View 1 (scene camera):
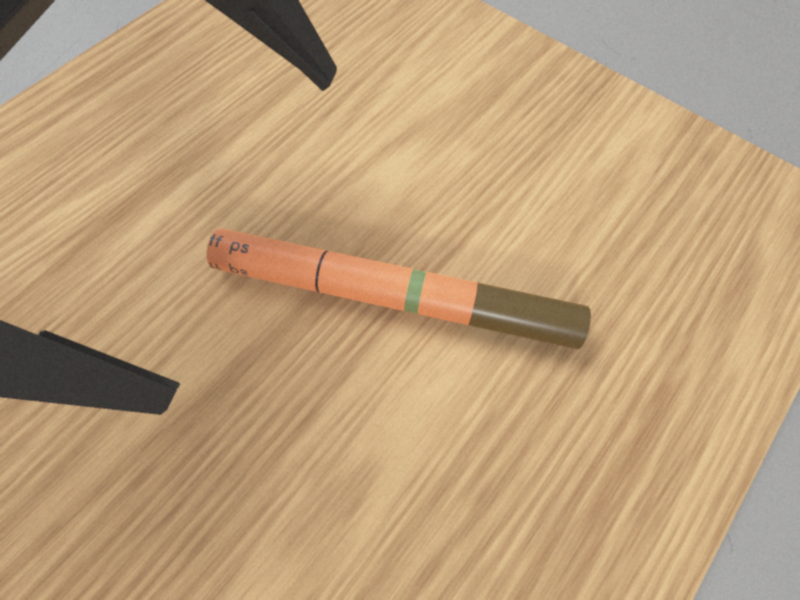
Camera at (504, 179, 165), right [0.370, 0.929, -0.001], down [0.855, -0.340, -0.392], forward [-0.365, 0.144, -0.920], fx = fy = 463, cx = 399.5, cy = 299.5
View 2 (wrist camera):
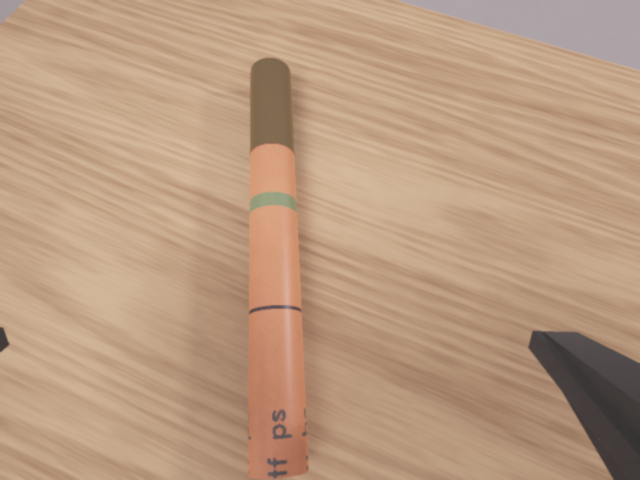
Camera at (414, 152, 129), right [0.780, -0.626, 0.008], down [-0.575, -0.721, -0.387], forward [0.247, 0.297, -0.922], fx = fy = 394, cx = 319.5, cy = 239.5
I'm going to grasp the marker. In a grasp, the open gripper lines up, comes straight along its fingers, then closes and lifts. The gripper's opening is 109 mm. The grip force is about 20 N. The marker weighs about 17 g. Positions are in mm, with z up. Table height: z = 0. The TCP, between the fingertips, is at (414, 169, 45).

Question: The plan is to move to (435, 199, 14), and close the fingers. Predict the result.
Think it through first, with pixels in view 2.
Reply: Open fingertips: (105, 233) and (450, 235)
Their height above the table: 14 mm
Way in: clear.
The fingers overlap it by 5 mm from their tips.
They meet a corner or a slope.
That's too steep for friction to hold.
Answer: It slips out of the fingers as they lift.

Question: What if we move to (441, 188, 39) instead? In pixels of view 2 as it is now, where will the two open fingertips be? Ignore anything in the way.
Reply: (99, 211) and (527, 214)

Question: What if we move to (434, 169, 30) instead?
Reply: (124, 295) and (551, 297)
